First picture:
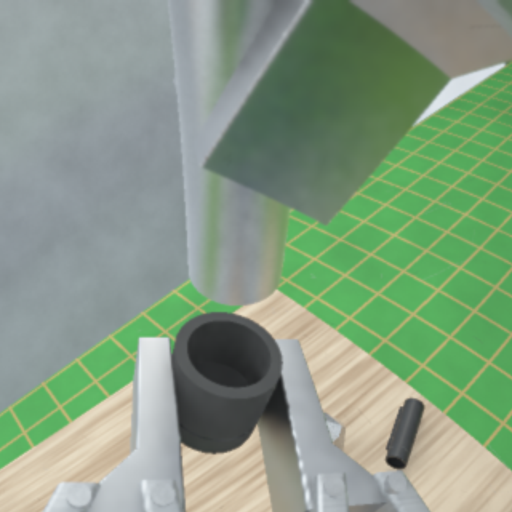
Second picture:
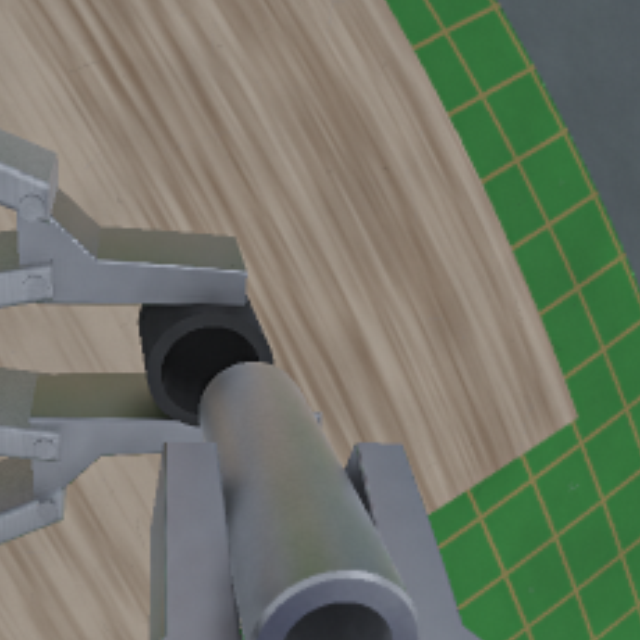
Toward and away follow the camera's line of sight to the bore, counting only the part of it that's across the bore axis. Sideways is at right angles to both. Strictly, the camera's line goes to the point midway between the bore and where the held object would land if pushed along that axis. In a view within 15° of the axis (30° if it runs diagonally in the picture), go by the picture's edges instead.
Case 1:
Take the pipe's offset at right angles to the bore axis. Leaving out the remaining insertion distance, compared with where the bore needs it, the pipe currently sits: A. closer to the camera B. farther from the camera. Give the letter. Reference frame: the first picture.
B
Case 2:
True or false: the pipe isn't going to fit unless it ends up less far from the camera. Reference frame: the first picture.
True
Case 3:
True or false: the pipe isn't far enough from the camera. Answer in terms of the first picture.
False
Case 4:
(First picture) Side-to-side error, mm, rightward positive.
-4 mm
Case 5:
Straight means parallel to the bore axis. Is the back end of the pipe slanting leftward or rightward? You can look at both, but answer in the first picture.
It slants leftward.
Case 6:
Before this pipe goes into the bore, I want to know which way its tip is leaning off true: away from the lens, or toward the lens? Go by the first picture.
Away from the lens
